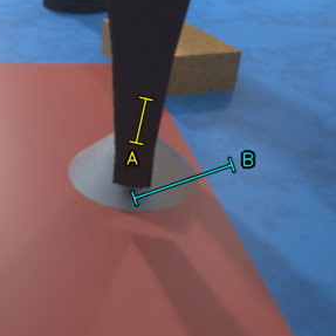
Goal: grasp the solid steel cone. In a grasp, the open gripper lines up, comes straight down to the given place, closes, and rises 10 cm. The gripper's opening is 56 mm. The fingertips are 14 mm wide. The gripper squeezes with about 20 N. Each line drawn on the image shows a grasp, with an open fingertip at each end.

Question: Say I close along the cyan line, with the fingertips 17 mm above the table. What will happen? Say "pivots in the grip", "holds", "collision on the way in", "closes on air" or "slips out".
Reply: closes on air
